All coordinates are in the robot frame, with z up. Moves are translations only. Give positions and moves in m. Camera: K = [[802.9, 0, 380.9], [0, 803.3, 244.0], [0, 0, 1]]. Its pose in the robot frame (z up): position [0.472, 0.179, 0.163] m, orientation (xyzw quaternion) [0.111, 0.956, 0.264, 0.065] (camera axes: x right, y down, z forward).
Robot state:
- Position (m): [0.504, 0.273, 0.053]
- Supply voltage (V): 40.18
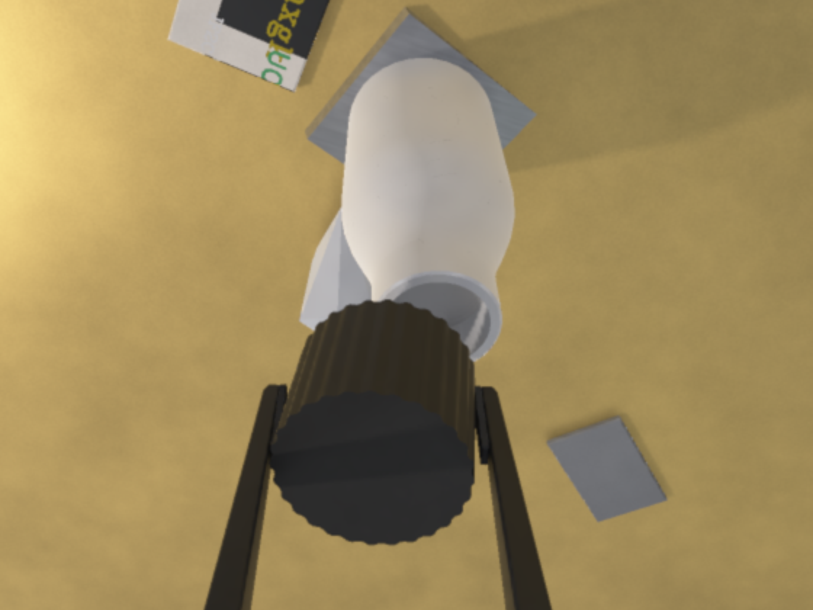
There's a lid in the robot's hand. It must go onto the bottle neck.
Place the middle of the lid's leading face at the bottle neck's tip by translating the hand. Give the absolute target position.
[0.495, 0.274, 0.039]
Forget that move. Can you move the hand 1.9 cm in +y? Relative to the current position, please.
[0.000, 0.019, 0.000]
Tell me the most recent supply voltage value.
40.18 V
